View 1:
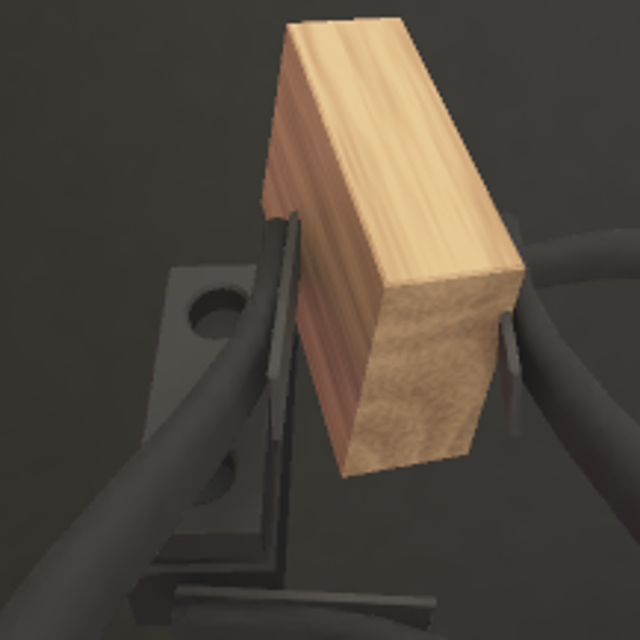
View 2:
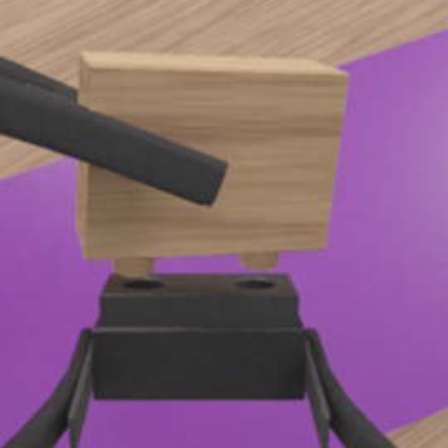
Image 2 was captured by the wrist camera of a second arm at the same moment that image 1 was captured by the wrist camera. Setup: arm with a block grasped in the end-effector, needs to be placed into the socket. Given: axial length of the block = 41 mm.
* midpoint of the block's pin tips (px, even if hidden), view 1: (348, 347)
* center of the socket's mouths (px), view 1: (209, 384)
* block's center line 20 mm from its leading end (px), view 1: (369, 248)
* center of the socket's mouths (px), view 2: (199, 282)
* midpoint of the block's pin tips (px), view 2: (196, 266)
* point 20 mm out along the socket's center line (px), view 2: (199, 197)
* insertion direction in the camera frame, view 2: [0.00, 0.99, 0.12]
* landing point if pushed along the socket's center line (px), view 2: (196, 312)
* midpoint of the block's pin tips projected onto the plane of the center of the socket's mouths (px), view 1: (350, 384)
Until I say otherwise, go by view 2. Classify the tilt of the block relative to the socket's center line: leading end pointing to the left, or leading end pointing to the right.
left
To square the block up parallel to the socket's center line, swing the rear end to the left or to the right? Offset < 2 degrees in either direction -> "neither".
left
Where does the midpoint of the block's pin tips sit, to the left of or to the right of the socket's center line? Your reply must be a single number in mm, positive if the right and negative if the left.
-0.5
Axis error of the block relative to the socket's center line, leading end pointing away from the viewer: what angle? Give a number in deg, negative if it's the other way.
10.0
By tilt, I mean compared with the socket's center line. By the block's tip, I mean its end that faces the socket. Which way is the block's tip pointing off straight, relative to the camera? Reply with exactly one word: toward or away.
away
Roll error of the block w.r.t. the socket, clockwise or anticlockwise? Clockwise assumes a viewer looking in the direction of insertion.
anticlockwise
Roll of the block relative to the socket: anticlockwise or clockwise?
anticlockwise
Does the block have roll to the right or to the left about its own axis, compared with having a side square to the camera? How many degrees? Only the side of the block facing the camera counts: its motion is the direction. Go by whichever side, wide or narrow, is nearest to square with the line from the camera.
17.5 degrees right
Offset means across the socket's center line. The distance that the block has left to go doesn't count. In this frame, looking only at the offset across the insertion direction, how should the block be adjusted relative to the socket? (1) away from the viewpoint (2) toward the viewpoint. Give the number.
1
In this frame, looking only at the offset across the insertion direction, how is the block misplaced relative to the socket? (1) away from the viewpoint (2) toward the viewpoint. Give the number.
2
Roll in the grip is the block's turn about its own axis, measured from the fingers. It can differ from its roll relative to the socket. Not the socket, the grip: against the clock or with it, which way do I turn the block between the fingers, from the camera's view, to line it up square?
with
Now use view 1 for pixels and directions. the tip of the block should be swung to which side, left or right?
right
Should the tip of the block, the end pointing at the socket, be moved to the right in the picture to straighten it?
Yes
